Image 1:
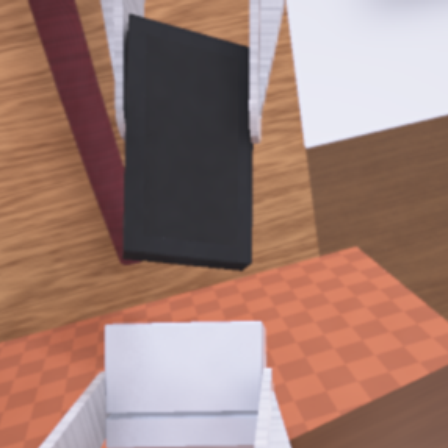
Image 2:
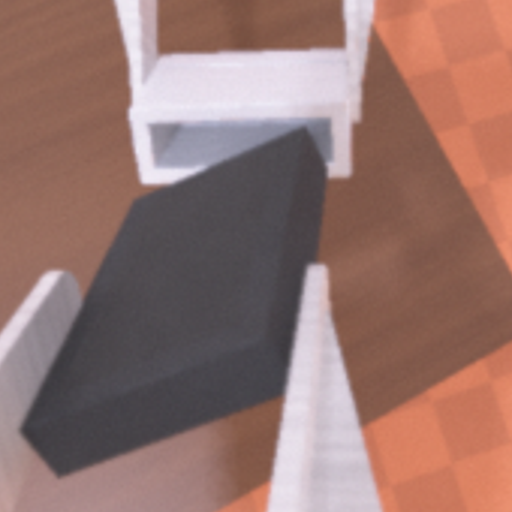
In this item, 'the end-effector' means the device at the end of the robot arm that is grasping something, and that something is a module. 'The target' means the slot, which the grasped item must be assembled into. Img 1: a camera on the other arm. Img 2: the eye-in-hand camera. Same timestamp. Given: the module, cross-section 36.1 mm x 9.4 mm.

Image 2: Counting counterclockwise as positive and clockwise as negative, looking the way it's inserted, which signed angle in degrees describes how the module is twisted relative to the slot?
23°
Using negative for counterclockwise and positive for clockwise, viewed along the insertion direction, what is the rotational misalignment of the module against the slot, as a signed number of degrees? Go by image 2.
-23°
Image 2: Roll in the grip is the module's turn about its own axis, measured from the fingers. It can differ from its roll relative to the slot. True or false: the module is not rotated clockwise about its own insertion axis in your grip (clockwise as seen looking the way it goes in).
True
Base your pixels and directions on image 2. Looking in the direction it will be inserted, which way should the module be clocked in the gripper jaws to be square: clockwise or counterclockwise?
Clockwise
